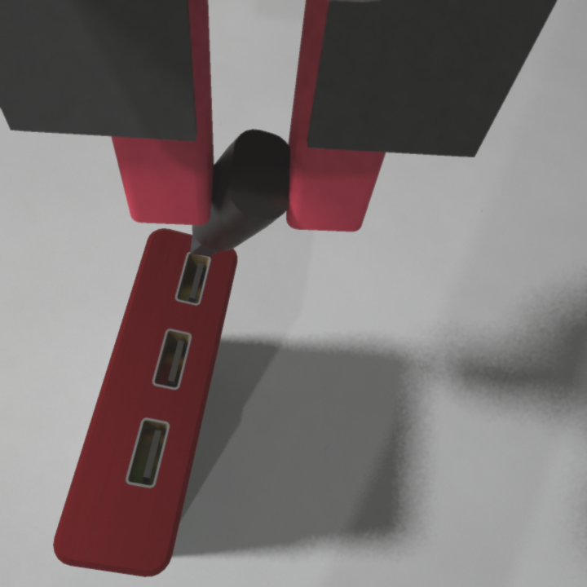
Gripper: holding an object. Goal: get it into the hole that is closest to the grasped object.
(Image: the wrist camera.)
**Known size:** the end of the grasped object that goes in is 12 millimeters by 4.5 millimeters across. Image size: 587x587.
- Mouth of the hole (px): (193, 278)
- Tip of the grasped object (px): (203, 228)
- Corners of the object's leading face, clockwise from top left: (196, 199), (216, 203), (210, 257), (189, 253)
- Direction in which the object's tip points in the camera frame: [-0.40, 0.12, 0.91]
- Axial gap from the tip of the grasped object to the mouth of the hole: 18.5 mm
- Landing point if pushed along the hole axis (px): (196, 265)
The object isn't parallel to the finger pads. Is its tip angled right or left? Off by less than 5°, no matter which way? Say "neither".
Left
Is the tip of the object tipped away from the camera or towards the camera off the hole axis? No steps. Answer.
Away
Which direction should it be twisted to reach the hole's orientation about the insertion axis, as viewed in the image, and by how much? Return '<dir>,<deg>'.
clockwise,8.8
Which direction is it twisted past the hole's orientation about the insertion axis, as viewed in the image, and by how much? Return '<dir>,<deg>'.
counterclockwise,8.8
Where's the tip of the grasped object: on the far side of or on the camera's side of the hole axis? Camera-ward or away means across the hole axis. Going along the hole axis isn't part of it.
Far side
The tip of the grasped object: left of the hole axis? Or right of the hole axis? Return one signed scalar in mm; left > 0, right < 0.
-0.1
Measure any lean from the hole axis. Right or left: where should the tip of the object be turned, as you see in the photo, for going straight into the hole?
right
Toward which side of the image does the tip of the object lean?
Left
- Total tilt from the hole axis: 18.0°
